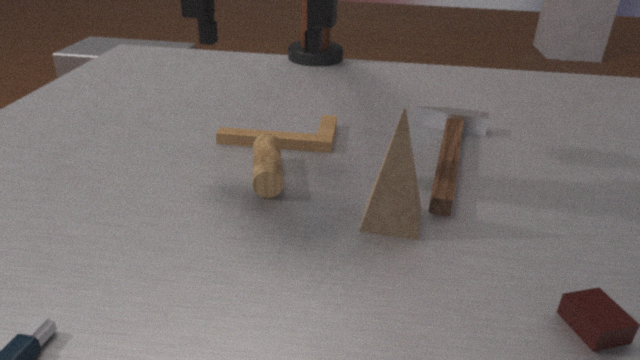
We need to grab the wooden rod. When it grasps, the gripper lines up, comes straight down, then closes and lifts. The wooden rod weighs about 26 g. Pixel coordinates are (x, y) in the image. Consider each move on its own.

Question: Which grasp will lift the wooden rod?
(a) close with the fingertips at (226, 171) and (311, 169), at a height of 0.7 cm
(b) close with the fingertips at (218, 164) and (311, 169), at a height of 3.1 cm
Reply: (a)

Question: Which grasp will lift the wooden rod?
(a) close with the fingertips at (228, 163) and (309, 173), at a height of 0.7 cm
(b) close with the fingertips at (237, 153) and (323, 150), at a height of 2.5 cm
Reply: (a)

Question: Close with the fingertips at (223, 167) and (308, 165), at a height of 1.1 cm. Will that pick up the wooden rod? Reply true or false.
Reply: true

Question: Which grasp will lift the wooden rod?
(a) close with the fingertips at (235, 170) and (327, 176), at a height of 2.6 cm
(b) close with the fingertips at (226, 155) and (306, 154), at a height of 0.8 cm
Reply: (b)

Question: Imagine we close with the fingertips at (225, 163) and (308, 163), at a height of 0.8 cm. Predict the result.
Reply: It's held firmly, and lifts cleanly.

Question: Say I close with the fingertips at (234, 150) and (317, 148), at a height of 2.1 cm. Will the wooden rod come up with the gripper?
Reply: No

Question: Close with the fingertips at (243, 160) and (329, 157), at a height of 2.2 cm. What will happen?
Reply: It slips out as the fingers close.

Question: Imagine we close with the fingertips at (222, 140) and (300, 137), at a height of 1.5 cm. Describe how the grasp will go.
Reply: The fingers miss it, and close on air.

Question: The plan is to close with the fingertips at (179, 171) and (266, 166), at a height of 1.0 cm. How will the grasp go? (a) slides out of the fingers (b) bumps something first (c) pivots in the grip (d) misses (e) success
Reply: b
